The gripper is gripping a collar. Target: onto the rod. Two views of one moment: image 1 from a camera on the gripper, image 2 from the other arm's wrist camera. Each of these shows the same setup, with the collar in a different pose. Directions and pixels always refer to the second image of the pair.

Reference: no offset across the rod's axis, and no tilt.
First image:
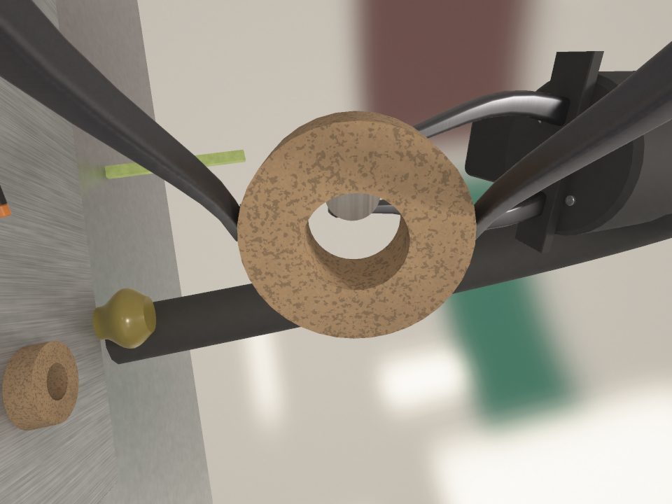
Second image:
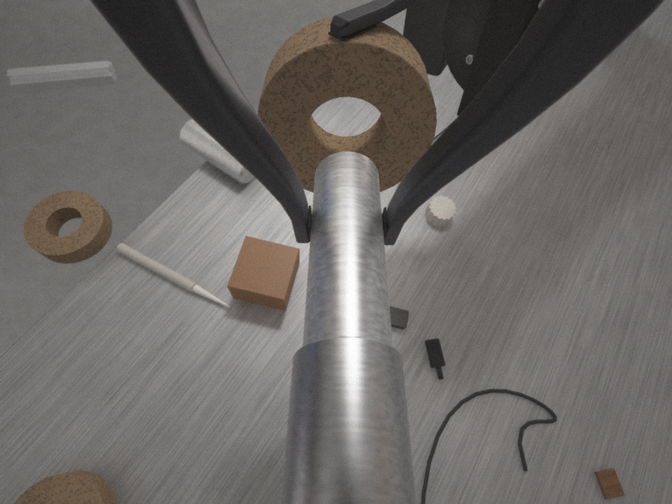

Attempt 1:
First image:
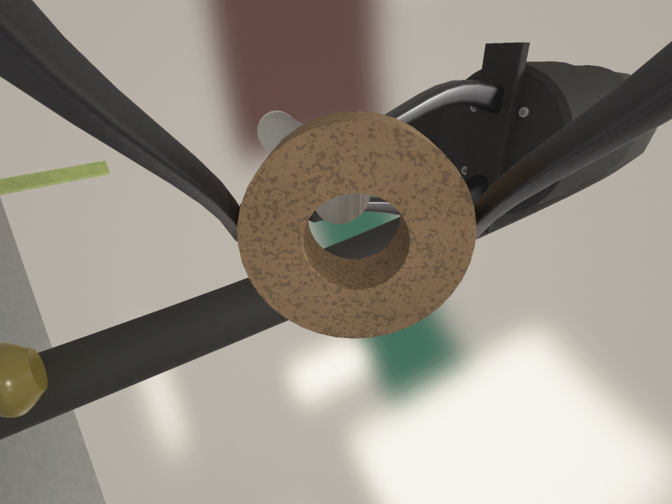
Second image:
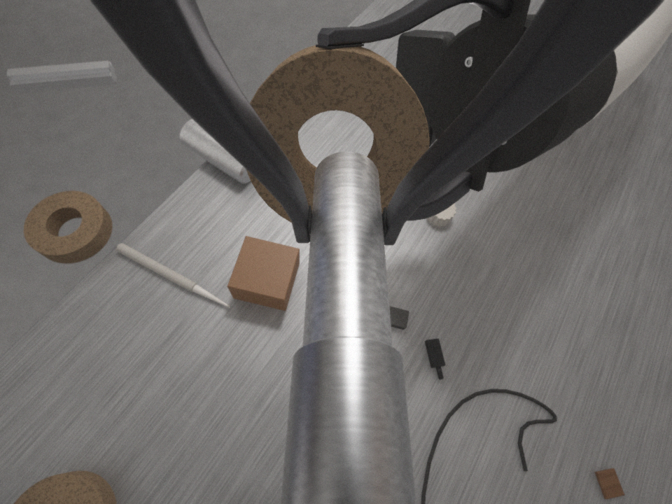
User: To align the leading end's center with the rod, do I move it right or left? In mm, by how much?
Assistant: right, 4 mm
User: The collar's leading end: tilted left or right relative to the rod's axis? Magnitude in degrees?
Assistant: 0°
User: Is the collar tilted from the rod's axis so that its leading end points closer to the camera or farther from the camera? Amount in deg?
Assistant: closer, 18°
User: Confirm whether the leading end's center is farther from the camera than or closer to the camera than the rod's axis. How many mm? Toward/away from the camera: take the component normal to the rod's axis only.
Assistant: 0 mm
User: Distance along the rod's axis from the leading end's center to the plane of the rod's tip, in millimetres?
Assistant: 12 mm

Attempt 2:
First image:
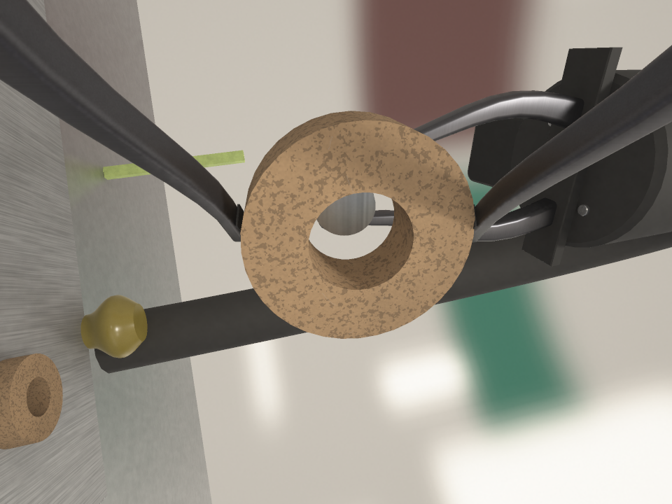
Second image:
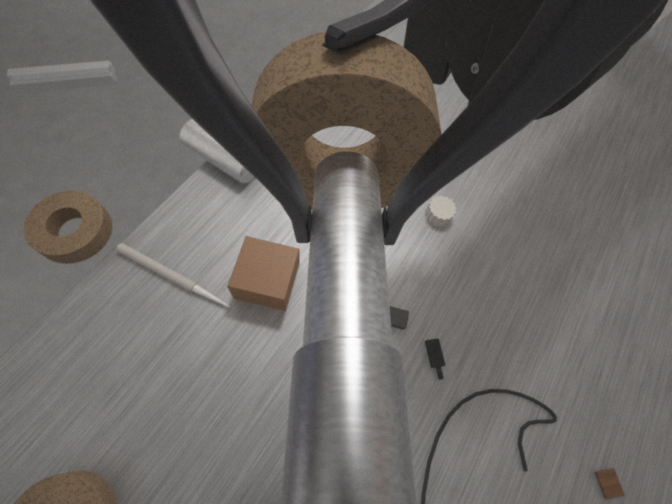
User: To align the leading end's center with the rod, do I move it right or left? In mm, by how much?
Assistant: right, 1 mm
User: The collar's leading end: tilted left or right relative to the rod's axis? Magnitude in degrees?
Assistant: 0°
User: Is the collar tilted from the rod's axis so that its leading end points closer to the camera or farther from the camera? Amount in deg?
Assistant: farther, 9°
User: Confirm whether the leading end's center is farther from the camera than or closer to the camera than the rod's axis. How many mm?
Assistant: closer, 2 mm
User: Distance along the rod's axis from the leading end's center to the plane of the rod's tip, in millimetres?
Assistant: 7 mm

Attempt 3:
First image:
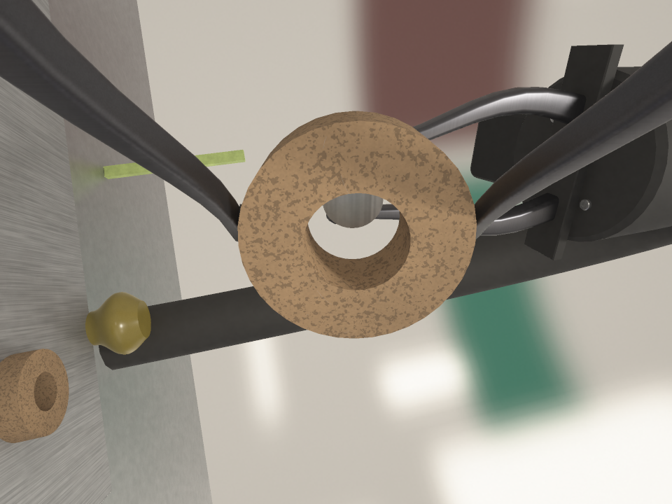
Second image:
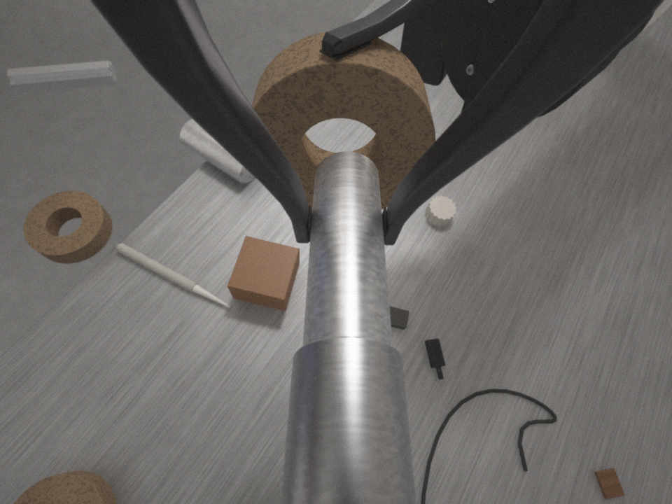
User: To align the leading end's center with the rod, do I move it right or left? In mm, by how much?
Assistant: right, 2 mm
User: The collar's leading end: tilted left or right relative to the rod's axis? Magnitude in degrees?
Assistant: 0°
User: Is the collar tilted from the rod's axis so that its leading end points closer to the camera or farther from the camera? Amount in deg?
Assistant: farther, 1°
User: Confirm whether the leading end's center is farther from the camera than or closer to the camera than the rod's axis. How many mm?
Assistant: 0 mm
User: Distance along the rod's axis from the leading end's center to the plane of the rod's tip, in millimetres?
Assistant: 11 mm

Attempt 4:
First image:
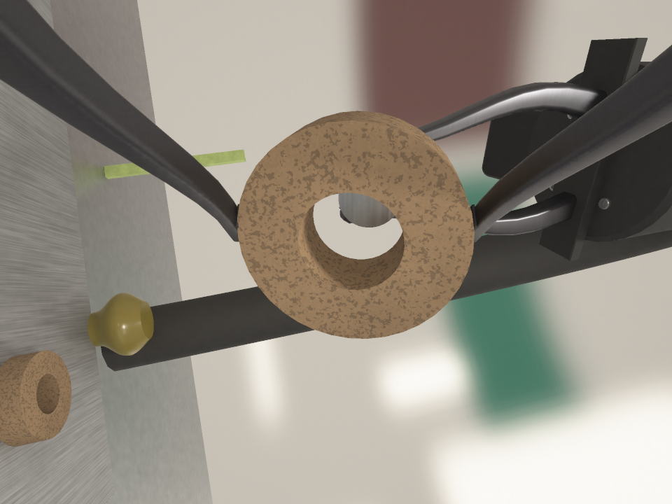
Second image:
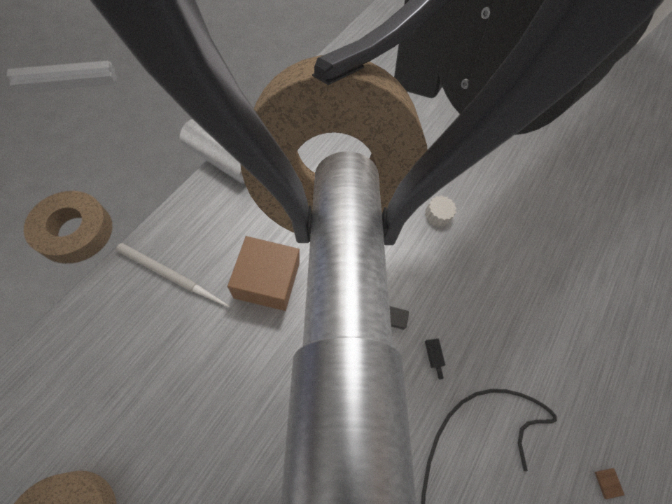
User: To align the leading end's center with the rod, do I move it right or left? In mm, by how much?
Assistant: right, 4 mm
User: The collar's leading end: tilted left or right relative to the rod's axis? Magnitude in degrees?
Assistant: 0°
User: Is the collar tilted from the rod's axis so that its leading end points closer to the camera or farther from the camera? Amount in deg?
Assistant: closer, 9°
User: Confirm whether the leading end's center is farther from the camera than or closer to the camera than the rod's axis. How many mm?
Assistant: farther, 4 mm
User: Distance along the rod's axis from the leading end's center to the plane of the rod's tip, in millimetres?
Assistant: 7 mm

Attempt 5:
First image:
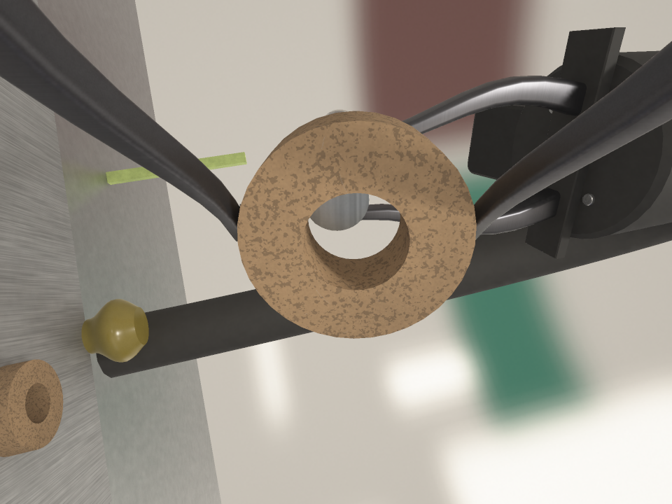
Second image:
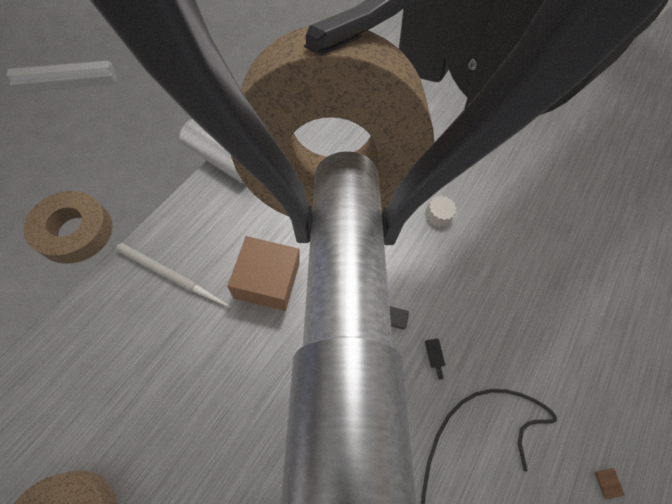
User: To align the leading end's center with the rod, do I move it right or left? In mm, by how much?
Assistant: right, 5 mm
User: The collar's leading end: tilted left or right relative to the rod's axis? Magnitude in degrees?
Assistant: 0°
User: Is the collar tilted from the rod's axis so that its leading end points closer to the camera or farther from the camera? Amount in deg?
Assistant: 0°
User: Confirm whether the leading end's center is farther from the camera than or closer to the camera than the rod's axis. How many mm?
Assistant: closer, 5 mm
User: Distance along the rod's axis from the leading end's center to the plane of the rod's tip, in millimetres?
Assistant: 3 mm
